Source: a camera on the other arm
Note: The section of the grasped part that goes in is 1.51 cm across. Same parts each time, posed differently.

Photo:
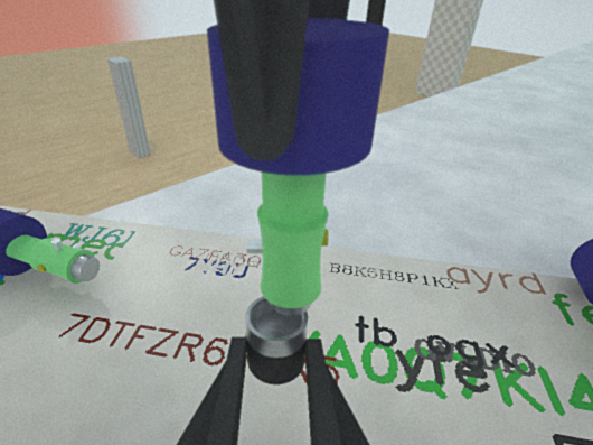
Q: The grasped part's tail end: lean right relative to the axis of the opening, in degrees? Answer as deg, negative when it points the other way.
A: -0.7
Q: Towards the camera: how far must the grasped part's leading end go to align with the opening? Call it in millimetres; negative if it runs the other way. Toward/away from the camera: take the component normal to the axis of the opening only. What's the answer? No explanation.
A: 4.9
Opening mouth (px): (276, 315)
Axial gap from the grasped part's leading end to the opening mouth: 2.9 mm

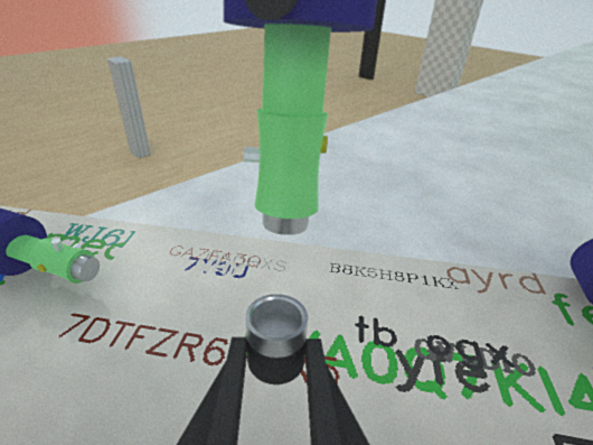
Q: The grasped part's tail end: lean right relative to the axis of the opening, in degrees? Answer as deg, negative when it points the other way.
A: 2.0
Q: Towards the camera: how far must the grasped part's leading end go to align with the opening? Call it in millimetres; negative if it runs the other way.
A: 13.1
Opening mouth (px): (276, 315)
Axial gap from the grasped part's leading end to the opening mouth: 27.8 mm

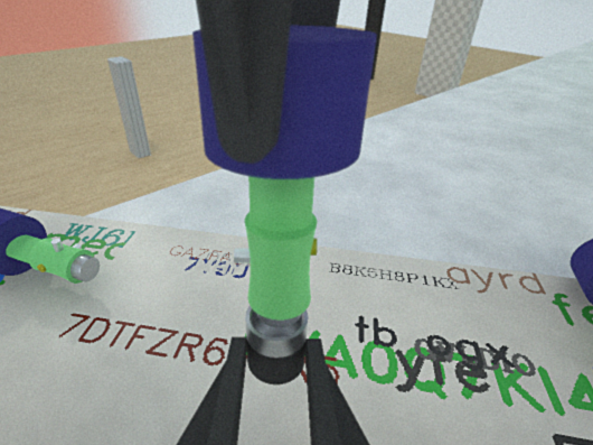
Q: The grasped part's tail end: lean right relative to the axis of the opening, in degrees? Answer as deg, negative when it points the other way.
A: 0.0
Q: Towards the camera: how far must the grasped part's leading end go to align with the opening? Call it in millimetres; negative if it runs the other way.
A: 0.1
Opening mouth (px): (276, 315)
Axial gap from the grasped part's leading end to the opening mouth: 2.0 mm

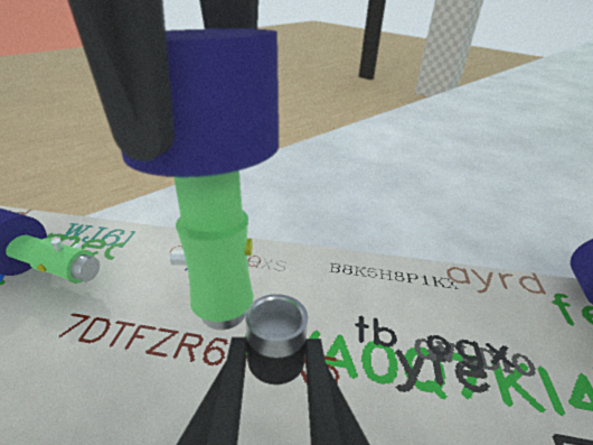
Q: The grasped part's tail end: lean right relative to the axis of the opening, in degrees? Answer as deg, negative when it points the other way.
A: -1.5
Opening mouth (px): (276, 315)
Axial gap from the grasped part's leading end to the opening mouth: 1.4 mm

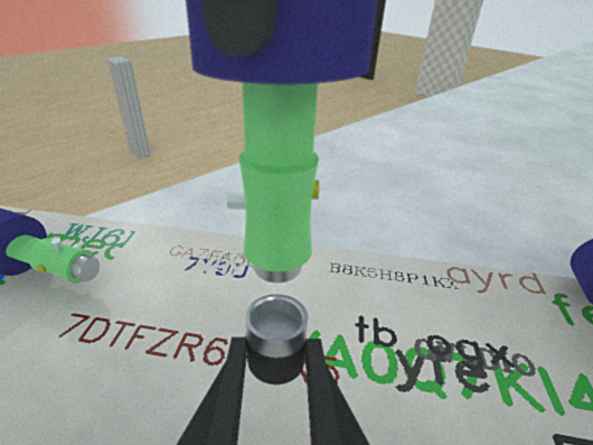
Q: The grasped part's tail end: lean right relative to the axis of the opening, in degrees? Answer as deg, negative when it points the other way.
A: 0.0
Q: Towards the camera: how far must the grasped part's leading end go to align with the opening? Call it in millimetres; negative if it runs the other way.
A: 0.0
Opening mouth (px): (276, 315)
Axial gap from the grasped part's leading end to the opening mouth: 20.7 mm

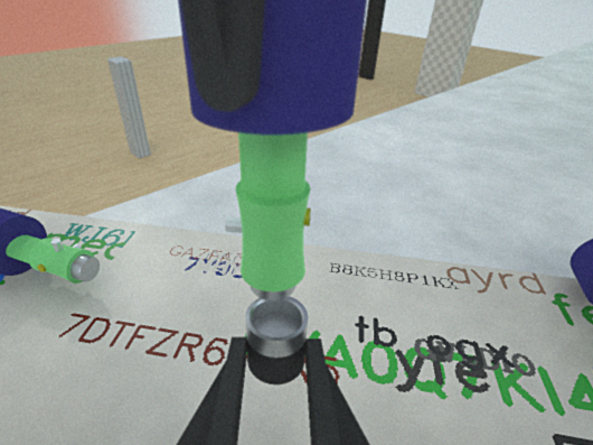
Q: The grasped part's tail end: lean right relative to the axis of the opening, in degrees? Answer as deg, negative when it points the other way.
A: -0.3
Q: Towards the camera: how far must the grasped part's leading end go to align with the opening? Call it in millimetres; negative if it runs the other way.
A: 2.6
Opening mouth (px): (276, 315)
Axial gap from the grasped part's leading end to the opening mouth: 11.2 mm

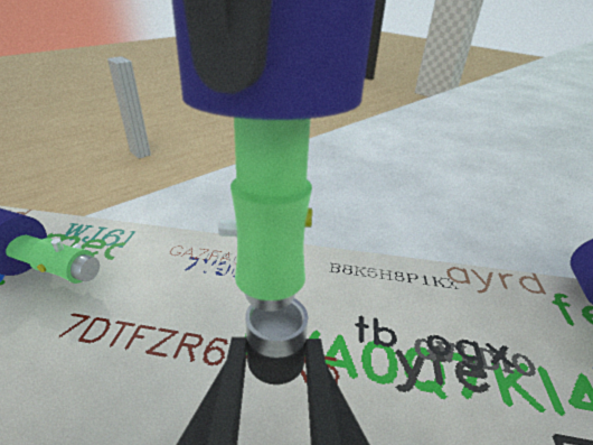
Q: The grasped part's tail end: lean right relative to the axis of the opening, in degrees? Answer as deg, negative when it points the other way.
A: 0.5
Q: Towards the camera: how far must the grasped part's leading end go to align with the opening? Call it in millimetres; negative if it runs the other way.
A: -6.0
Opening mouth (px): (276, 315)
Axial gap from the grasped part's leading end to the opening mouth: 15.4 mm

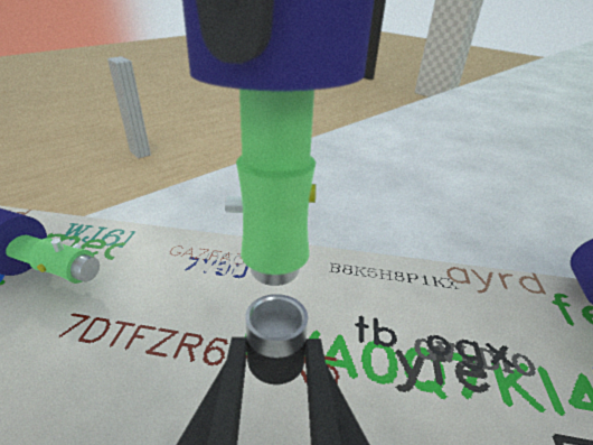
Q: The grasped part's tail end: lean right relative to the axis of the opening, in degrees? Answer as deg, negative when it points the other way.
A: 0.0
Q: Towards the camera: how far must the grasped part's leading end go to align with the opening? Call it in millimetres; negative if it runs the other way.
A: 0.1
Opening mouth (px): (276, 315)
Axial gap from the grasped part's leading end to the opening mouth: 19.5 mm
